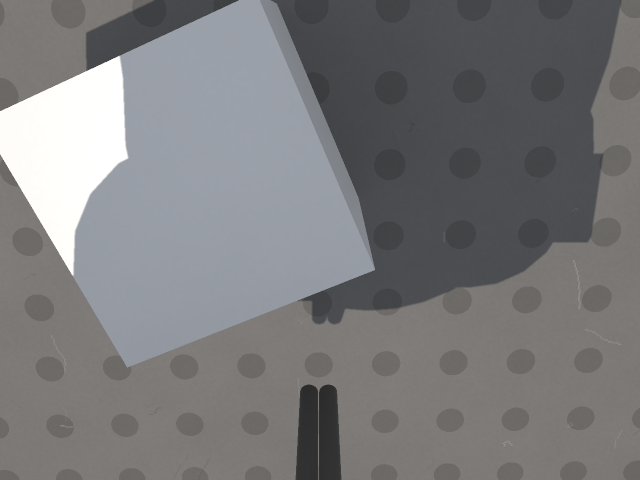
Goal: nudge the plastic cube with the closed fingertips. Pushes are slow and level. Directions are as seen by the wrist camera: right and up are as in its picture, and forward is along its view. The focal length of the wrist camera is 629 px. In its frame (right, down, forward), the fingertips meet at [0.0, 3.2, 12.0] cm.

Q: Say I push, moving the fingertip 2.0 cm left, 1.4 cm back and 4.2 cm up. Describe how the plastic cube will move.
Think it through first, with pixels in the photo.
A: The push goes from [318, 406] to [197, 176].
In the photo, it goes mostly up.
The center of mass is at [209, 167]. Projected to the push's height, it's at [200, 179].
The push's line passes through the center of mass.
Pushing up, through the center of mass, slides it with almost no turn.
Answer: It slides along with almost no turn.
